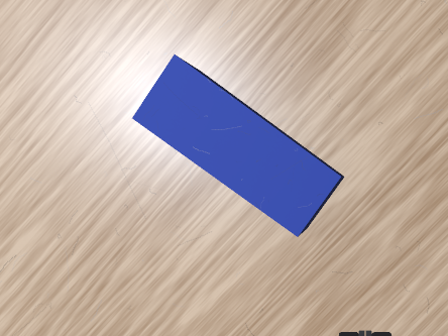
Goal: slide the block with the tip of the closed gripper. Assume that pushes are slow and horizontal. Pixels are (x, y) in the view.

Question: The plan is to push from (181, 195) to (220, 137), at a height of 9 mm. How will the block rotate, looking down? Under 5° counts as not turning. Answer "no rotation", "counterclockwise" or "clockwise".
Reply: clockwise
